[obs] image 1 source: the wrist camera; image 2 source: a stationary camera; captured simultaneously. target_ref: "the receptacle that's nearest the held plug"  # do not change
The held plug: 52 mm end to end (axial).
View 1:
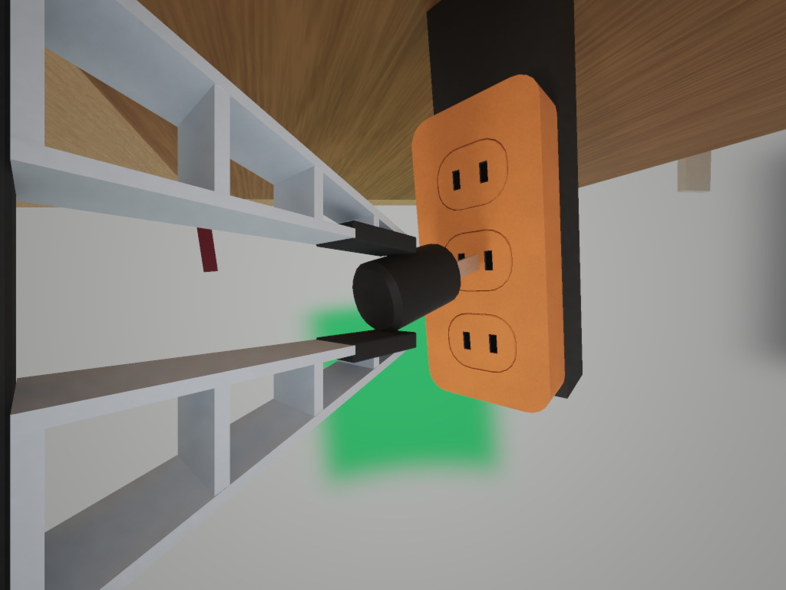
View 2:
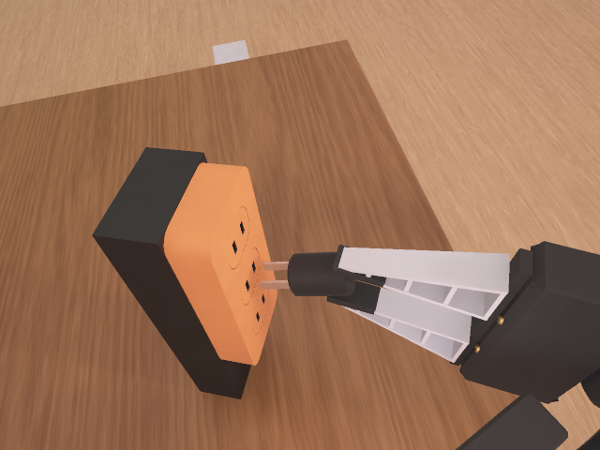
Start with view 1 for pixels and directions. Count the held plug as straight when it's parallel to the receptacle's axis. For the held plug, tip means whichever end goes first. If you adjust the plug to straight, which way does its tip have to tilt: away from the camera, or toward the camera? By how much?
Away from the camera, 5.1 degrees
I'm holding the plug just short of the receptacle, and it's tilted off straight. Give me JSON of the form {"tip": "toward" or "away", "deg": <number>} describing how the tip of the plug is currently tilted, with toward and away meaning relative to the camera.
{"tip": "toward", "deg": 5.1}
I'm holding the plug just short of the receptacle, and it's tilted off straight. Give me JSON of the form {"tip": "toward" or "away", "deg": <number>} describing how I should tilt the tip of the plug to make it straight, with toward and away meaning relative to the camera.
{"tip": "away", "deg": 5.1}
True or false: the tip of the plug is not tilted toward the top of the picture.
False
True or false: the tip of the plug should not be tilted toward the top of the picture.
True
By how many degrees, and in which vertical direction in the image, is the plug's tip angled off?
9.3° up
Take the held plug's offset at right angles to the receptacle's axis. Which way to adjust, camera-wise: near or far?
Near.
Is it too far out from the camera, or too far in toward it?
Too far out from the camera, 1.5 mm.
